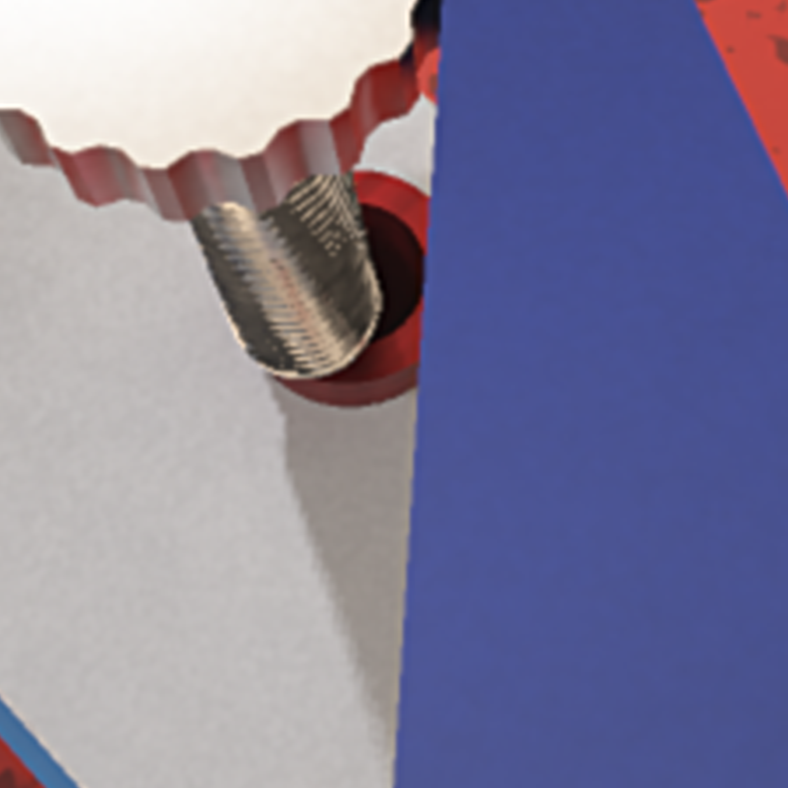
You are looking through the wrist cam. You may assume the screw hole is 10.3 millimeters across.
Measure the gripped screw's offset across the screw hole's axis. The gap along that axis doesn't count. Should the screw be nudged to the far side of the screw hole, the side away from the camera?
Yes

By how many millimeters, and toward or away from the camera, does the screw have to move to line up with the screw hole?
2.9 mm away from the camera.

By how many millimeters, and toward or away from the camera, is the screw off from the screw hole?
2.9 mm toward the camera.

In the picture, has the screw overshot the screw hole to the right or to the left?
It has overshot to the left.

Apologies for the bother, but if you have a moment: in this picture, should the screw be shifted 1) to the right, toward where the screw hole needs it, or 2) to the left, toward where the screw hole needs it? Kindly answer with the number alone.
1

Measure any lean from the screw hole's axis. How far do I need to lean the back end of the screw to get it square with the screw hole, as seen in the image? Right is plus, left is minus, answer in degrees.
2.2°
